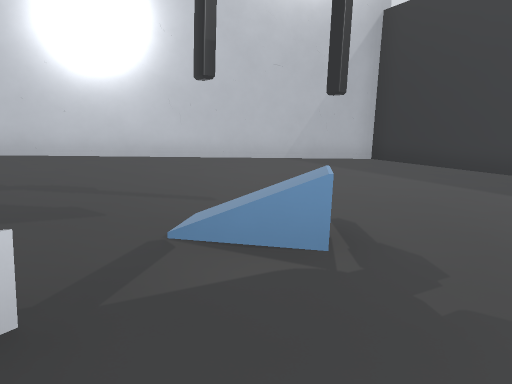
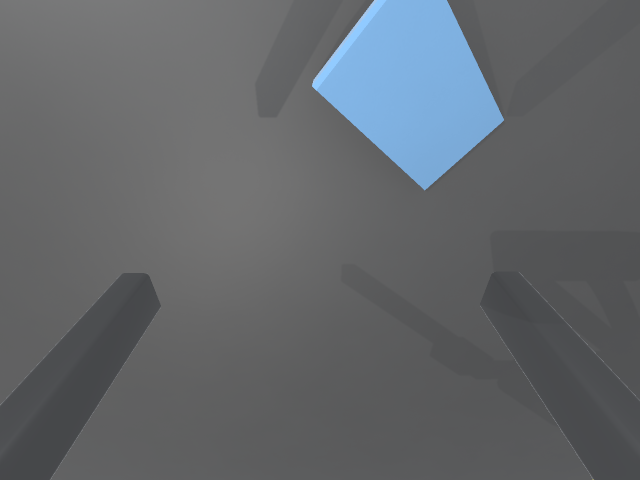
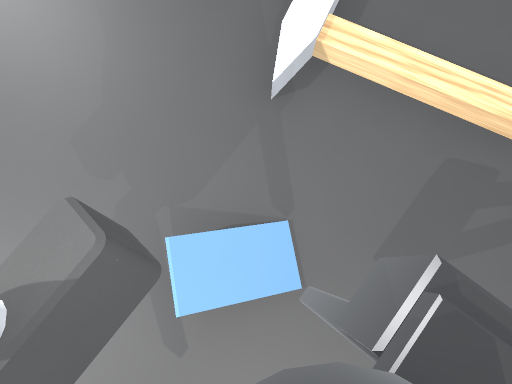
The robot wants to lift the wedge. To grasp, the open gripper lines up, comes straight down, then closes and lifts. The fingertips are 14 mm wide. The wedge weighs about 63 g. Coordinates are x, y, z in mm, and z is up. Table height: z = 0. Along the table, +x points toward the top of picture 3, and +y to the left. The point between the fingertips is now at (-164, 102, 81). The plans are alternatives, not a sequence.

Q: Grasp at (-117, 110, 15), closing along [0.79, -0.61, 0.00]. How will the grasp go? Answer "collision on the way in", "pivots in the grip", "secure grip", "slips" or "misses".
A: slips

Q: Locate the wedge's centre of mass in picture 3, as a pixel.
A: (221, 267)

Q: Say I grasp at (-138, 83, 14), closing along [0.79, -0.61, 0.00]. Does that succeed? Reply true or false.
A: false

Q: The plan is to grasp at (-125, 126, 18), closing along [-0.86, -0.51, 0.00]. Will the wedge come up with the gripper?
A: Yes.
